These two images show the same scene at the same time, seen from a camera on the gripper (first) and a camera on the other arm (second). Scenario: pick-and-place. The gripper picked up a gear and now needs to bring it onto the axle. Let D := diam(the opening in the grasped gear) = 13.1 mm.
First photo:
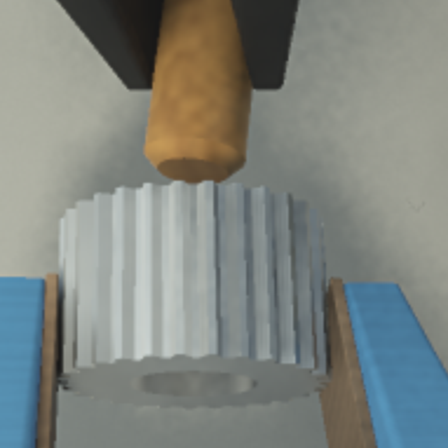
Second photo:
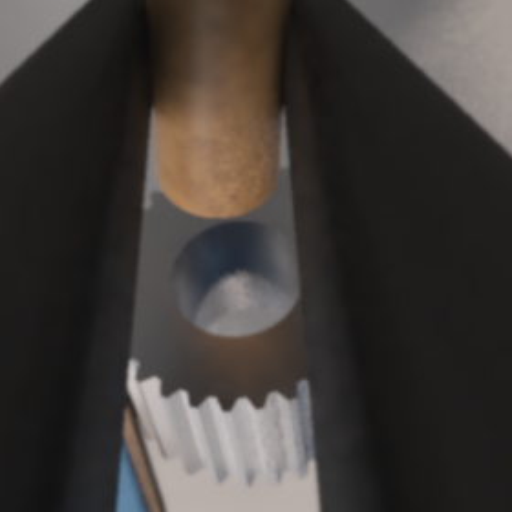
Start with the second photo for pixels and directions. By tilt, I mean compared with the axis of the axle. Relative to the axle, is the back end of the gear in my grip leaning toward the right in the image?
Yes

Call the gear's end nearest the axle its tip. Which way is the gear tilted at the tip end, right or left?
Left

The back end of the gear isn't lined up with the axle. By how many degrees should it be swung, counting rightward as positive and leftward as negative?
-7°

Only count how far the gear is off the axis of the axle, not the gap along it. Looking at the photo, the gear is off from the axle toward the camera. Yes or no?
Yes

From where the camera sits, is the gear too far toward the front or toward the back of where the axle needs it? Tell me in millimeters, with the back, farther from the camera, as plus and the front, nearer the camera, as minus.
-5 mm

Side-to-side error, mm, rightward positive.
2 mm

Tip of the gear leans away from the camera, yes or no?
No

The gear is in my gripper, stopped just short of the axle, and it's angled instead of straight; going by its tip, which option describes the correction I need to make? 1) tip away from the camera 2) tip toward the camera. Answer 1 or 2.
1
